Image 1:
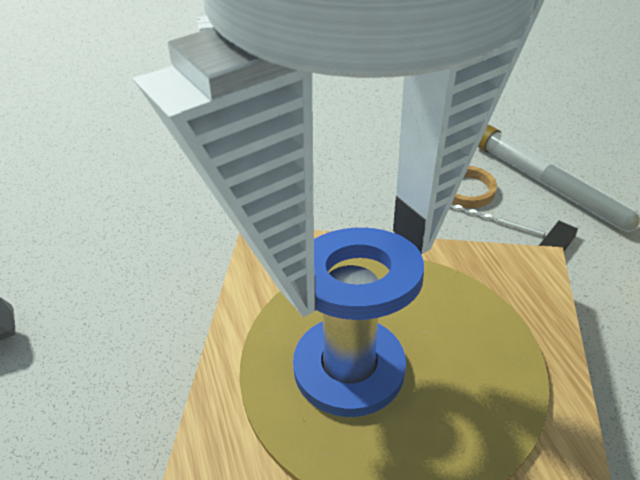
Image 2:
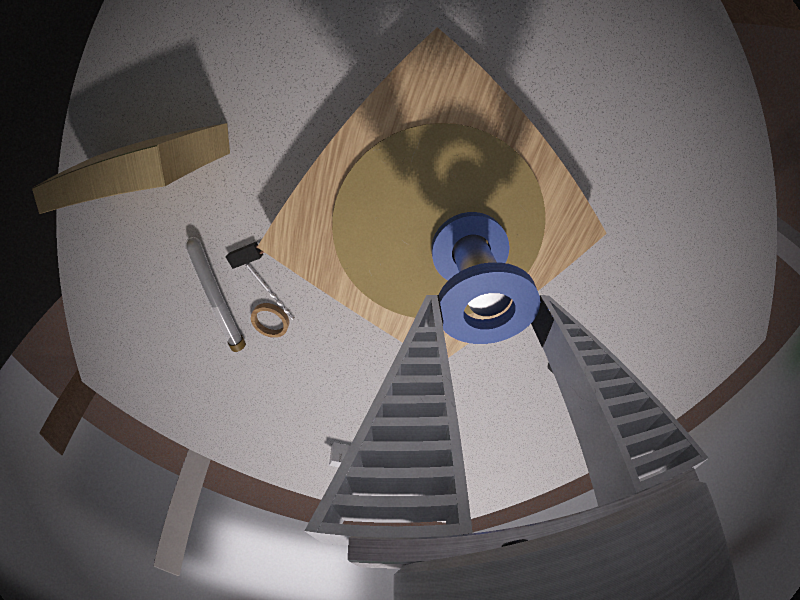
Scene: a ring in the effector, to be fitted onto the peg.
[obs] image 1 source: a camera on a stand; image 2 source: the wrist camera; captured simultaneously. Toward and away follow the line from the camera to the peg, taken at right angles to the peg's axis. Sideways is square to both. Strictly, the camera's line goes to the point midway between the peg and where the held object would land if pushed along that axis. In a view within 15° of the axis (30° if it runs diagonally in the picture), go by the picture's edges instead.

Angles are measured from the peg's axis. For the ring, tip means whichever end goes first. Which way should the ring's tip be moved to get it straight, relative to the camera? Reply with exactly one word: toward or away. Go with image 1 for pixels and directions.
away
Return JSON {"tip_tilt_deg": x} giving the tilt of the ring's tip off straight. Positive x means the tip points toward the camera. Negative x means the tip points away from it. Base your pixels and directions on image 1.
{"tip_tilt_deg": 8}
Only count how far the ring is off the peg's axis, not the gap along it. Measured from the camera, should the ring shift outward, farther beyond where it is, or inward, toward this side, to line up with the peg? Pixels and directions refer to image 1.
Inward
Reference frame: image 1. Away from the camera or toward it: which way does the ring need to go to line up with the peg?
toward
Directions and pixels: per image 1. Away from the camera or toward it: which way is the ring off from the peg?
away
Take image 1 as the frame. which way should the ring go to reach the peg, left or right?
left
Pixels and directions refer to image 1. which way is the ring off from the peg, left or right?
right
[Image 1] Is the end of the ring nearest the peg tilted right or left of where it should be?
right
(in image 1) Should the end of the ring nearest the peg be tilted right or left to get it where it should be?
left
